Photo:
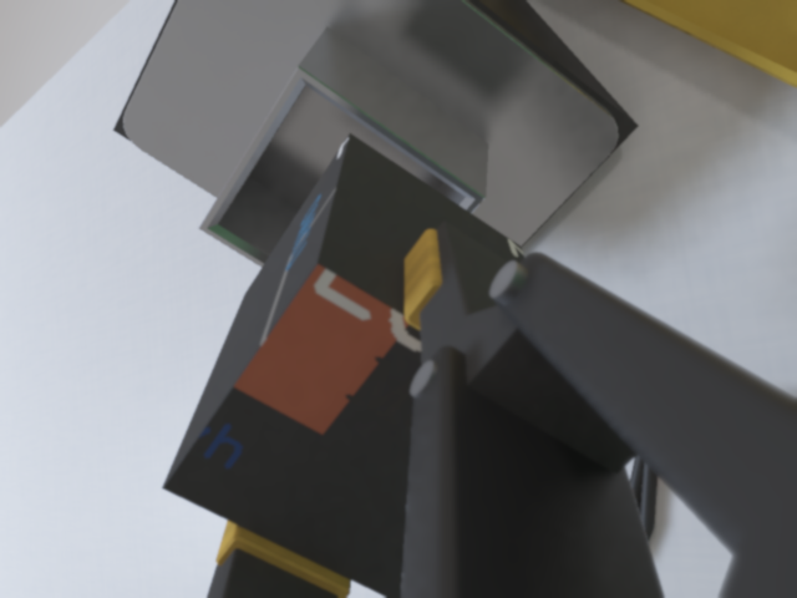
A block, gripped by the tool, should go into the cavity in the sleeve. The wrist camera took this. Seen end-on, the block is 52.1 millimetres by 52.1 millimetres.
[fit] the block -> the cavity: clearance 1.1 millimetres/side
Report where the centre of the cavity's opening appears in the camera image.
[336, 214]
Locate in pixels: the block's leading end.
[380, 269]
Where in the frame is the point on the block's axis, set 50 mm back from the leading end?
[374, 371]
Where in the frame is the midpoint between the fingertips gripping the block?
[378, 397]
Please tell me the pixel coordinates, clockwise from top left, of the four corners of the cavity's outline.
[303, 87], [465, 200], [362, 319], [215, 227]
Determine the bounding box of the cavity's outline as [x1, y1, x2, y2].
[215, 87, 465, 319]
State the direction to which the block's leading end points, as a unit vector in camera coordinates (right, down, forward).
[0.00, -0.45, 0.89]
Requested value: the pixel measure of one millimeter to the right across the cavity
3.4
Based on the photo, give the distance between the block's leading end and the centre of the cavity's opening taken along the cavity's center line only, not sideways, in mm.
27.8 mm
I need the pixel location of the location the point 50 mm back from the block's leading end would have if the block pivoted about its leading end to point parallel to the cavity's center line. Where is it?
[346, 398]
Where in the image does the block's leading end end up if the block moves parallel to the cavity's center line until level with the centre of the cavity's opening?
[393, 218]
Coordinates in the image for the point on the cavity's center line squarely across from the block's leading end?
[316, 264]
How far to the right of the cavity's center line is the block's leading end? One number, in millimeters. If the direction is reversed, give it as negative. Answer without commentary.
+16.4
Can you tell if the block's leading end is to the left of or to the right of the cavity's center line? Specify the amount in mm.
Right, 16.4 mm
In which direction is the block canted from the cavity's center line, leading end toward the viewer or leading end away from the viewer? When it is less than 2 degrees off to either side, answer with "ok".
Away
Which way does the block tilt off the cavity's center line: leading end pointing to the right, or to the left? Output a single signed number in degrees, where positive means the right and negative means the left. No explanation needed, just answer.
-4
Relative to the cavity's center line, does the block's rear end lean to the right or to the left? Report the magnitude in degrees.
Right, 4 degrees
